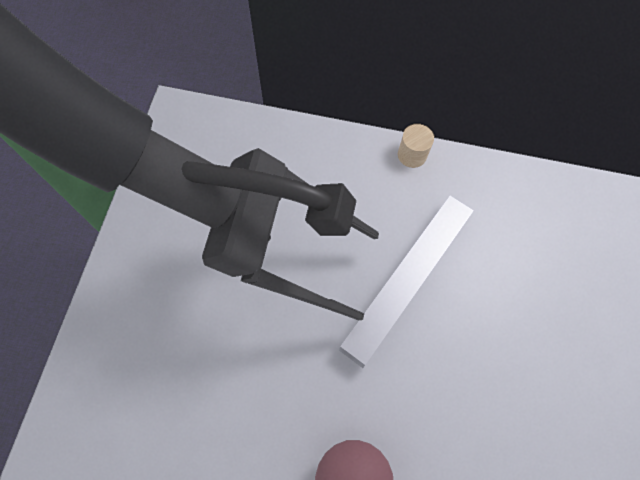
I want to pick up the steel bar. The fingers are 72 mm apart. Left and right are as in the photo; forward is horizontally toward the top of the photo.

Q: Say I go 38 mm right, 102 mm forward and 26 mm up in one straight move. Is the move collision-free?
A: Yes
